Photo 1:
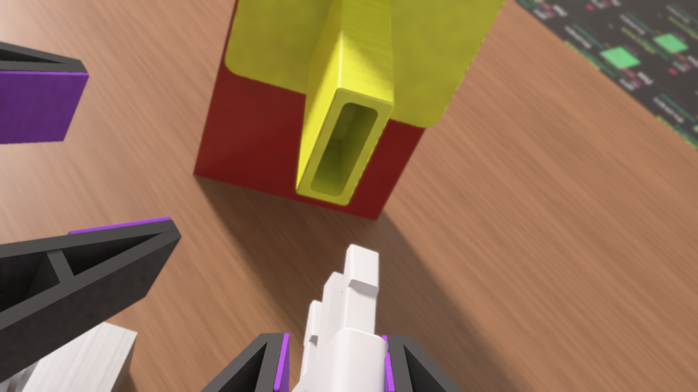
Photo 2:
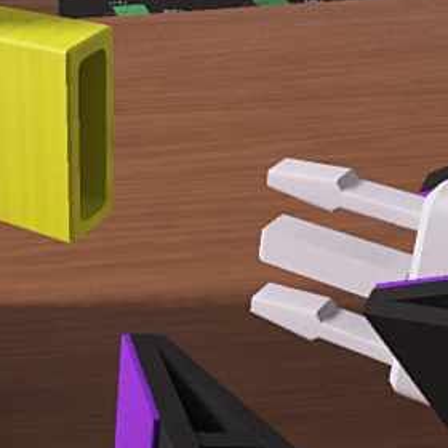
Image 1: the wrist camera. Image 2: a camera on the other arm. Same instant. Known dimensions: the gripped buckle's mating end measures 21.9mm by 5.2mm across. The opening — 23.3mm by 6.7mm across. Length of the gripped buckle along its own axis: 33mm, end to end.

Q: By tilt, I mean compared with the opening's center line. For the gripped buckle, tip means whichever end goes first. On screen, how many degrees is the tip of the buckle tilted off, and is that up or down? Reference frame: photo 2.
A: 2°, up
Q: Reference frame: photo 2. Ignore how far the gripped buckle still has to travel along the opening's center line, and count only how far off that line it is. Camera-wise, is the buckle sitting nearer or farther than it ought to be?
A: farther
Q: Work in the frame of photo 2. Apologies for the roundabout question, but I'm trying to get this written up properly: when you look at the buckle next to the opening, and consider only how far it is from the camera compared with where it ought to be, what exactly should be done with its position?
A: Move it closer to the camera
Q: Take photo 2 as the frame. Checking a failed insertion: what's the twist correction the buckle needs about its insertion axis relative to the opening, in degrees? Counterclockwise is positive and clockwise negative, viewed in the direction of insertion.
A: 4°
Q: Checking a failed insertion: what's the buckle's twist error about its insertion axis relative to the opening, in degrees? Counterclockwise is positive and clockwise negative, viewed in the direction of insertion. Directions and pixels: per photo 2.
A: -4°
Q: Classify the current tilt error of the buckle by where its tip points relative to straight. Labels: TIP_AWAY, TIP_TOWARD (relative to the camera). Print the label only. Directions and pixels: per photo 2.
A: TIP_AWAY
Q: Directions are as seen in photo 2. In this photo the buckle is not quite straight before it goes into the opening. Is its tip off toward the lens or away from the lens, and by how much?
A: Away from the lens, 2°
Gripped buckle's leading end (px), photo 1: [342, 281]
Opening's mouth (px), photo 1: [342, 152]
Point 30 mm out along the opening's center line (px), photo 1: [337, 274]
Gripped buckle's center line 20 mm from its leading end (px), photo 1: [332, 381]
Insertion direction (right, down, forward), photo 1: [0.02, -0.70, 0.72]
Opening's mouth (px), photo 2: [93, 137]
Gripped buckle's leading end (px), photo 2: [268, 236]
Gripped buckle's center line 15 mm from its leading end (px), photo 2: [389, 276]
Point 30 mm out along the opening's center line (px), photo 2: [318, 194]
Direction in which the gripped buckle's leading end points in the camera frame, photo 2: [-0.76, -0.25, 0.60]
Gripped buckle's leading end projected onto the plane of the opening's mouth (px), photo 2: [108, 190]
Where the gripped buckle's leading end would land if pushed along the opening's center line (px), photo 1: [345, 191]
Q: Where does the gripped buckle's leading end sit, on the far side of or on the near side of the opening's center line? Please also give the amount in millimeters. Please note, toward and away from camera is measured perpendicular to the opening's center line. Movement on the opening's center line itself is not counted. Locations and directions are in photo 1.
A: Far side, 10.4 mm
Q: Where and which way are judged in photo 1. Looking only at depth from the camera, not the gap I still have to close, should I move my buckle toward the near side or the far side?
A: Toward the near side.
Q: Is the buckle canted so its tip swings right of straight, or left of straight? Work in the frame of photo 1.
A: Right
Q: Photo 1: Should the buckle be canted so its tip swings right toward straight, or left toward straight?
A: Left
